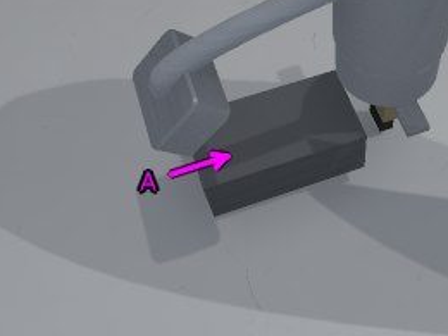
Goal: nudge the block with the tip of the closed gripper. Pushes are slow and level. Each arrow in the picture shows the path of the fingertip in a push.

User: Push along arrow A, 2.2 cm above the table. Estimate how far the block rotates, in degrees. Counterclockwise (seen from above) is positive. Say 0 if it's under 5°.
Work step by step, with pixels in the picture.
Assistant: The push goes from (171, 174) to (227, 156).
In the picture, it goes mostly right.
The center of mass is at (275, 142).
The push's line passes through the center of mass.
Pushing right, through the center of mass, slides it with almost no turn.
Answer: 0
